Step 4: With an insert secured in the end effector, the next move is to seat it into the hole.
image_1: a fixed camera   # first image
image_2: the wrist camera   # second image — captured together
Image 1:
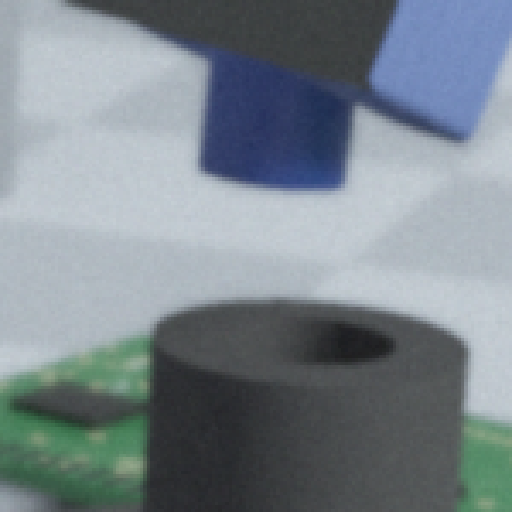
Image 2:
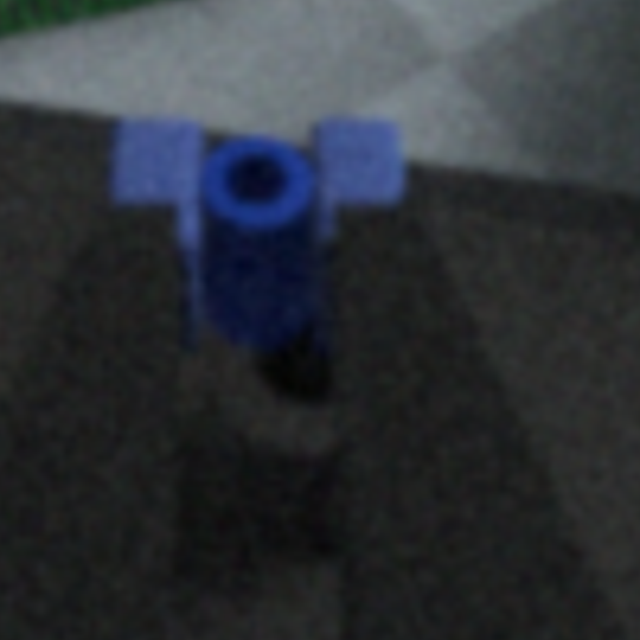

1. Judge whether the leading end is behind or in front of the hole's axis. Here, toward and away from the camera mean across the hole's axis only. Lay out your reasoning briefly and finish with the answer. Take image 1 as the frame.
Image 1: leading end at [271, 176], hole at [310, 340]
Image 2: leading end at [256, 303], hole at [310, 352]
Let g be the gap along the axis, d the offset away from image 1's camera, and s the offset to the right in image 1
s ≈ -2.5 mm
In image 1 it looks 7.9 mm out along the axis: 0.96 g + 0.27 d = 7.9
In image 2 it looks -3.9 mm across the axis (right is positive): -0.79 d + 0.62 s = -3.9
Solving: g = 7.4 mm, d = 3.0 mm
Answer: behind
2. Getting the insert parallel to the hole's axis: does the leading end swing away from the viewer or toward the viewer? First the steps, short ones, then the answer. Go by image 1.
If it were straight, the insert would be seen about 77° from end-on
It's seen about 80° from end-on
Its tail end leans 80 - 77 = 3° away from the viewer, so its leading end points toward the viewer
Answer: away
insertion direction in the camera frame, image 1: [-0.06, 0.91, 0.42]
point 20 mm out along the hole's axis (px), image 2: [315, 215]
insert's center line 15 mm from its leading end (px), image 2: [255, 181]
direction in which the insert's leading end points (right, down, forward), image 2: [0.00, 0.65, 0.76]
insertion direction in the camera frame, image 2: [0.00, 0.59, 0.81]
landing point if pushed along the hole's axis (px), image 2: [256, 351]
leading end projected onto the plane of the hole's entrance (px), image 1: [262, 321]
